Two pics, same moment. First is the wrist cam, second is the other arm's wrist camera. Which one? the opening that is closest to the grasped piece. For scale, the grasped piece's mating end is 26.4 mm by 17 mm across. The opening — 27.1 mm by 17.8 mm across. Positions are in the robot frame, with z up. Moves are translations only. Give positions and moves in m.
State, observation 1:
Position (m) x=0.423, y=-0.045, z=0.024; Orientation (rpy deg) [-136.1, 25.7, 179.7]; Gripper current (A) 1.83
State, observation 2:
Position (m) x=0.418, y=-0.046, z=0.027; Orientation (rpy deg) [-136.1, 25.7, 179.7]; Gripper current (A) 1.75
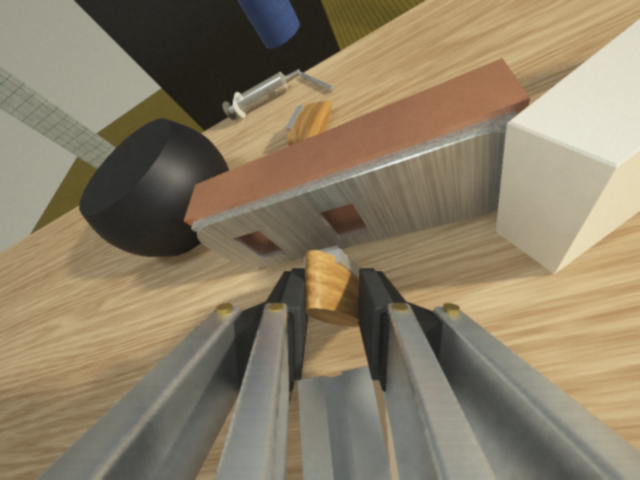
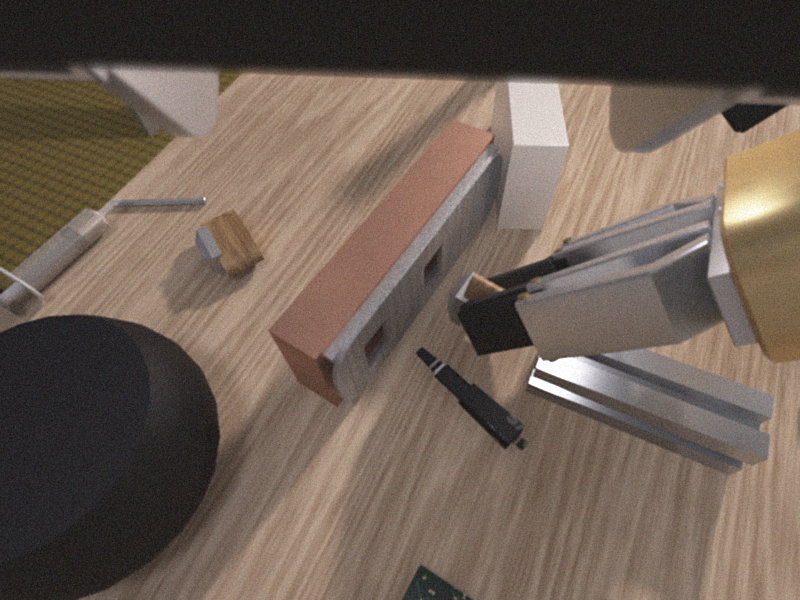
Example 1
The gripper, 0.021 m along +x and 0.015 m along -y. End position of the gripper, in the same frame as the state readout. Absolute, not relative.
x=0.439, y=-0.061, z=0.027

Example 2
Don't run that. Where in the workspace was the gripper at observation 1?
x=0.423, y=-0.045, z=0.024
